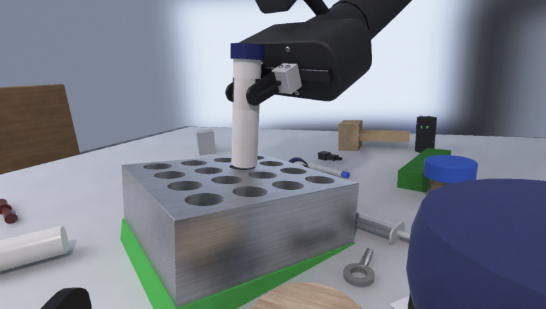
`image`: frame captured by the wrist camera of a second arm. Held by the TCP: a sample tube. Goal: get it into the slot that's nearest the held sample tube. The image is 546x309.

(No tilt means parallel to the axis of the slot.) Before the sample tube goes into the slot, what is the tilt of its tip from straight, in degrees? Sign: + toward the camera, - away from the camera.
-5.5°

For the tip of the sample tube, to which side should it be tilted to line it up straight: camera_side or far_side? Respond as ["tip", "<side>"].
["tip", "camera_side"]

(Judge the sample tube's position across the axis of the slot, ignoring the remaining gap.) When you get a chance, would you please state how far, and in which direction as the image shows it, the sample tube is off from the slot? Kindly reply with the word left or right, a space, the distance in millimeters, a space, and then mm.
right 1.9 mm

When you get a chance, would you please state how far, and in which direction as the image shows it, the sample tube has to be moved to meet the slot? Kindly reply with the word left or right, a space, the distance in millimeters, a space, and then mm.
left 1.9 mm

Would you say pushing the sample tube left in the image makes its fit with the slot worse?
No
